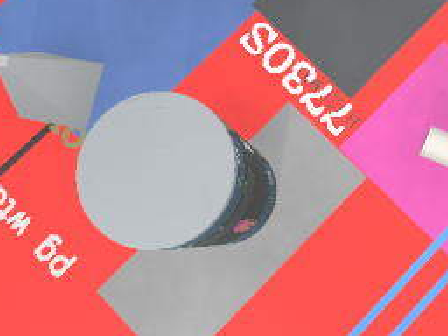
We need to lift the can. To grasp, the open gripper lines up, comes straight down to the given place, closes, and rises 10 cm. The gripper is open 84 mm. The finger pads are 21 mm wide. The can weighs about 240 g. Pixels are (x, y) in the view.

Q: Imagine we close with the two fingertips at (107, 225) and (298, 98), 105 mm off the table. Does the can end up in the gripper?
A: Yes.
